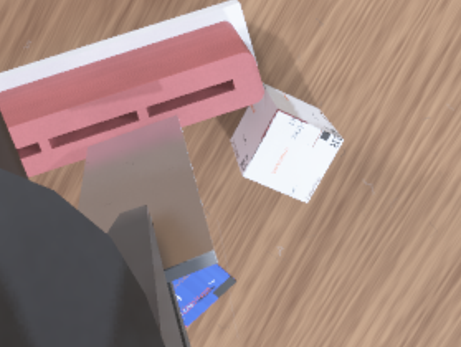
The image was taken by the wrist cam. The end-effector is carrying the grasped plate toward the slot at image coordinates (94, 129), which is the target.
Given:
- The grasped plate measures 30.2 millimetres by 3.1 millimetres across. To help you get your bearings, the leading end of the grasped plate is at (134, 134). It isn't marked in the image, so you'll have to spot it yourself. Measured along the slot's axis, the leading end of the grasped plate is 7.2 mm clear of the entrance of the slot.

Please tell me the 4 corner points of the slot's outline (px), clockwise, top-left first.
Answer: (47, 139), (136, 110), (139, 120), (51, 149)
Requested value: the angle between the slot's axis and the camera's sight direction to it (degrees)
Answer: 28
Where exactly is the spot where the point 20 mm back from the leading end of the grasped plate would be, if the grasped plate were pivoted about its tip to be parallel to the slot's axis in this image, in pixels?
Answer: (131, 169)
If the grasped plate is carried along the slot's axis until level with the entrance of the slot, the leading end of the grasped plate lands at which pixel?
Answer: (135, 123)
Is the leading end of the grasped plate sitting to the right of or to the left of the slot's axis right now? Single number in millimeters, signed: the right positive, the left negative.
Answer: 13.4
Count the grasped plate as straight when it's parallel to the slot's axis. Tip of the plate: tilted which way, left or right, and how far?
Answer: 3° to the left
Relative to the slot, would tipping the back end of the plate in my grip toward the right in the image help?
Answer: No
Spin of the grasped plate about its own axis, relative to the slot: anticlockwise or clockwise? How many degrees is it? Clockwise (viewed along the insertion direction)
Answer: 0°
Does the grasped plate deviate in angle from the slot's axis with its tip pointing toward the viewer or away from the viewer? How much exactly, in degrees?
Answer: 2° away
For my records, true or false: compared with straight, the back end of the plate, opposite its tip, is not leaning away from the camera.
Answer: True
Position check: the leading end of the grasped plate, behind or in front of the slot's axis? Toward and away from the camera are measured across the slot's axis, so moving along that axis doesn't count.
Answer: In front
